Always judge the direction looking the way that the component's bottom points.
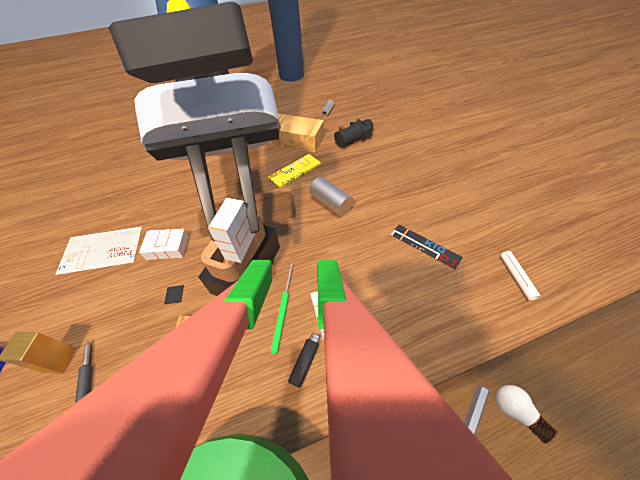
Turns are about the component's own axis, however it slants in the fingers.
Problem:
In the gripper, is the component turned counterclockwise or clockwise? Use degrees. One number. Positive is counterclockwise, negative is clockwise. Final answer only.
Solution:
-29
